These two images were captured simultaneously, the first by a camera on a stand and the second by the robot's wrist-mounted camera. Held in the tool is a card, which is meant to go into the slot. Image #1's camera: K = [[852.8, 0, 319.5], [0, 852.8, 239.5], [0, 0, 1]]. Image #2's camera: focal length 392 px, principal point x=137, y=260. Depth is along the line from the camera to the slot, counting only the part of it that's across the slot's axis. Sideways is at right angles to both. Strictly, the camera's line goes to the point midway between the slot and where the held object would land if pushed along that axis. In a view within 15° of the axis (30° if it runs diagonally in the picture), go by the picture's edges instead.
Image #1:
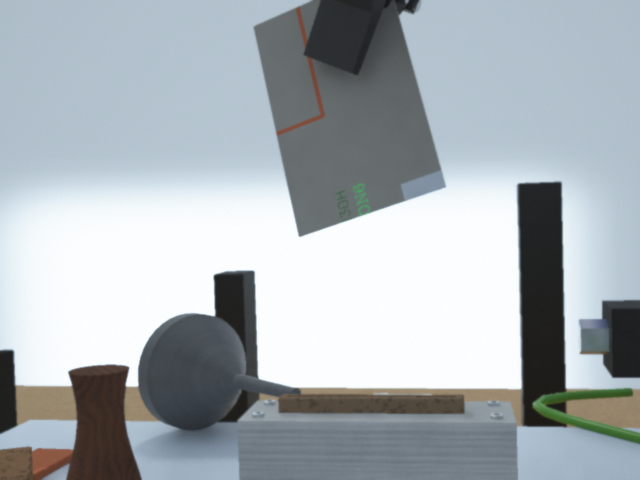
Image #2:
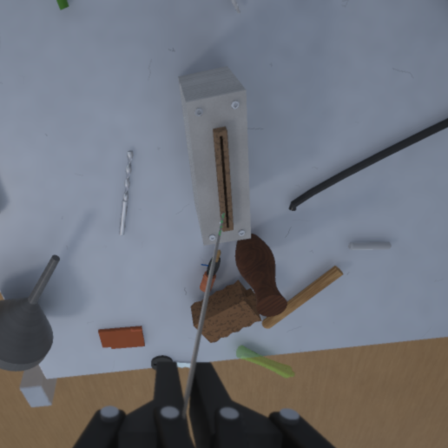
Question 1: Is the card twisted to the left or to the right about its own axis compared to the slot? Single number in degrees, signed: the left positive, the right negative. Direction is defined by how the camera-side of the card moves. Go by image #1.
12

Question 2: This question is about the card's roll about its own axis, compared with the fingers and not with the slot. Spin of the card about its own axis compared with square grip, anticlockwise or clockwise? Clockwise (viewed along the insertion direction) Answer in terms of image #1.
anticlockwise

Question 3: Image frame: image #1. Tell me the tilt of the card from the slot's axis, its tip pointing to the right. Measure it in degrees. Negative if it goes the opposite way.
11

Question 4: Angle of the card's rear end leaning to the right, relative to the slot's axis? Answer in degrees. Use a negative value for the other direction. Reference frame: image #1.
-11

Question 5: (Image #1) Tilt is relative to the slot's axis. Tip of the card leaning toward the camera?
Yes

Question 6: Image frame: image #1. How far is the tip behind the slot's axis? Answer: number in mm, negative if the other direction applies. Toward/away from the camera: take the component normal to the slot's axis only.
14

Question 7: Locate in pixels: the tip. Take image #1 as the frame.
x=370, y=213

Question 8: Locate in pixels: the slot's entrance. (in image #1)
x=370, y=396

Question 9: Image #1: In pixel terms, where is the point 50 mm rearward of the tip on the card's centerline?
x=338, y=83

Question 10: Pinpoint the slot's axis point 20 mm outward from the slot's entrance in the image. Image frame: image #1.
x=368, y=334

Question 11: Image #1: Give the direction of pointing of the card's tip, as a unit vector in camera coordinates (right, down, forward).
[0.21, 0.93, -0.31]

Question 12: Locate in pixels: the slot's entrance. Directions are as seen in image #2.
x=224, y=185

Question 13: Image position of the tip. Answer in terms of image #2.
x=213, y=256

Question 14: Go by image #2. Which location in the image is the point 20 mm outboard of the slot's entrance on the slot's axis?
x=231, y=204

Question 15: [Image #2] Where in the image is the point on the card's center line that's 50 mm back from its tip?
x=191, y=369

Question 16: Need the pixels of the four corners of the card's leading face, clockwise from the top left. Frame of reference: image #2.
x=221, y=214, x=224, y=215, x=207, y=288, x=205, y=288

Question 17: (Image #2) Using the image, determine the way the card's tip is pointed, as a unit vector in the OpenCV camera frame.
[0.26, -0.79, 0.55]

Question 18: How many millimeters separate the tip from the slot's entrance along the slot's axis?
59 mm

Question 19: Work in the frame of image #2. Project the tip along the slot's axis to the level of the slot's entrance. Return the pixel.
x=197, y=189

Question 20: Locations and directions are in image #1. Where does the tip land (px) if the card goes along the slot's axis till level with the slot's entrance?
x=375, y=386
